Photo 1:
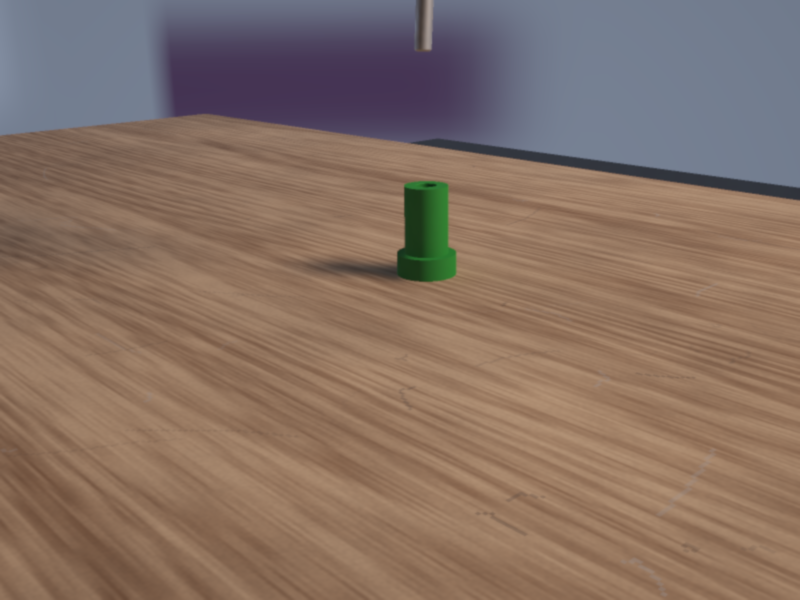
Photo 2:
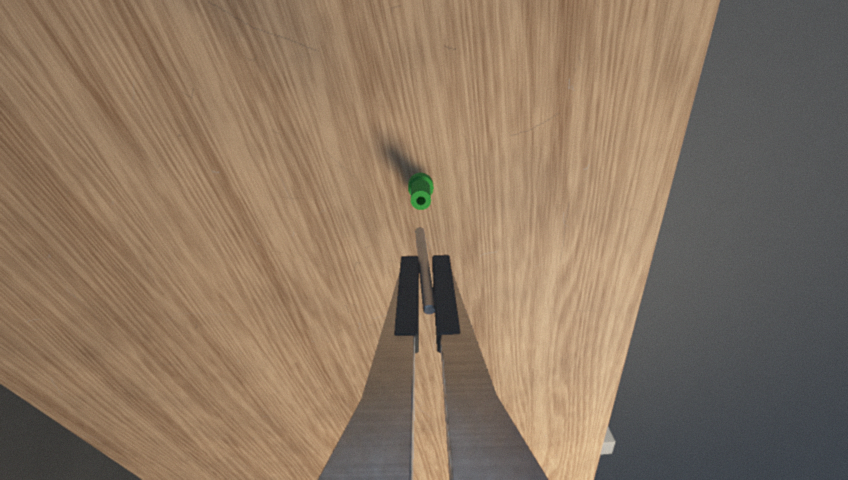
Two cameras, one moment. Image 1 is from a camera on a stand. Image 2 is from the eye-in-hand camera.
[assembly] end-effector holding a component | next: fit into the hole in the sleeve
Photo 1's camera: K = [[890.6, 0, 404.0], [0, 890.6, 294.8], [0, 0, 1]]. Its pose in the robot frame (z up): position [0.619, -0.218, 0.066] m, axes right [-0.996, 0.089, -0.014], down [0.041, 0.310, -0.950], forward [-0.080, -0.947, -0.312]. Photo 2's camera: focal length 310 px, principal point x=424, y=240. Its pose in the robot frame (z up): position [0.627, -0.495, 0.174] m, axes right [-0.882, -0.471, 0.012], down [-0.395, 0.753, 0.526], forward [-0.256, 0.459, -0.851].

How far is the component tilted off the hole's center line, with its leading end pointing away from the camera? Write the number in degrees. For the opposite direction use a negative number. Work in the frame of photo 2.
0
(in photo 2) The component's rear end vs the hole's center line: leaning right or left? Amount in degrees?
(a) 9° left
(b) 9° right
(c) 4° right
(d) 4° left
c
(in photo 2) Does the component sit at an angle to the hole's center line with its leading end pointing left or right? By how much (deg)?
left, 4°
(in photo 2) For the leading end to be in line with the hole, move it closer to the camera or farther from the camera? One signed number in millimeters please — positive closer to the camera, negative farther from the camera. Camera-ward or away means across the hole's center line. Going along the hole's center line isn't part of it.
-0.1
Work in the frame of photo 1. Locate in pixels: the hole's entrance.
x=426, y=185
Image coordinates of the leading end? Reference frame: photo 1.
x=422, y=51
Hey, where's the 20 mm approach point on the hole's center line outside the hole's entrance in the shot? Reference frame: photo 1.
x=425, y=103
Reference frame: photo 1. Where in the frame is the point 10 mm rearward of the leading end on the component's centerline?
x=424, y=6
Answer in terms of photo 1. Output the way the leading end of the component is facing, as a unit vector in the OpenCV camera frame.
[-0.03, 0.96, 0.28]
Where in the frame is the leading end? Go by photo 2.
x=419, y=230
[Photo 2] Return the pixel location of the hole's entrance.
x=420, y=200
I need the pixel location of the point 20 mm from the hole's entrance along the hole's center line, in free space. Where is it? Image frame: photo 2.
x=421, y=218
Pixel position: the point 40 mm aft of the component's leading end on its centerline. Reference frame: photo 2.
x=426, y=289
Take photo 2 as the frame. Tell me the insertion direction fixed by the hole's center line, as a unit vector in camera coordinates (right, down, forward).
[-0.01, -0.53, 0.85]
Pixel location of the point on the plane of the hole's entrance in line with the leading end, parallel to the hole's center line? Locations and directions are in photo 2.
x=419, y=200
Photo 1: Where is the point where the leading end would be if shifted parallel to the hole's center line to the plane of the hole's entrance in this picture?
x=423, y=185
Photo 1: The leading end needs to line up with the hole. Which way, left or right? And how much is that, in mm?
right, 0.6 mm
